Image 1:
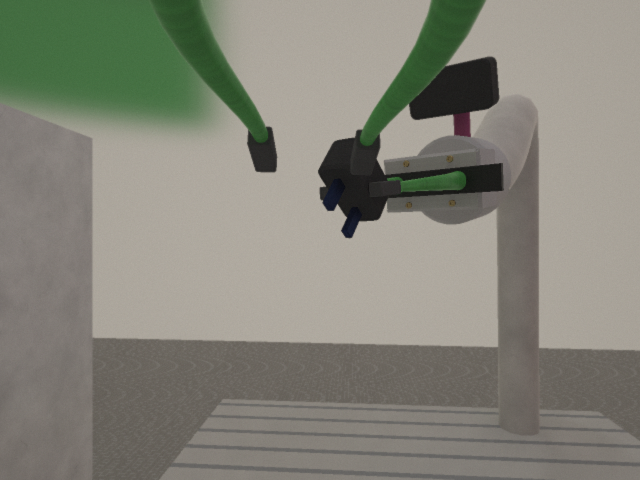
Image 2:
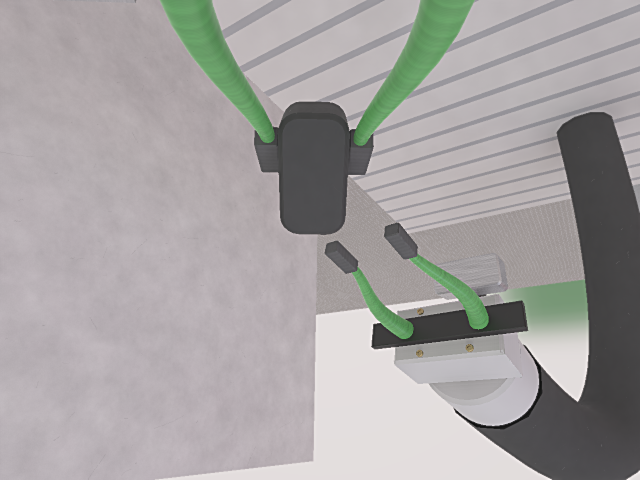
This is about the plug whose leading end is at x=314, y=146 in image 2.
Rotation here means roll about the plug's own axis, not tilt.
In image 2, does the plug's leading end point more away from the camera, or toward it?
away
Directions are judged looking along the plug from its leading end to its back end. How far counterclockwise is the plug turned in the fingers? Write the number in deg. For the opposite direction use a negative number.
-1
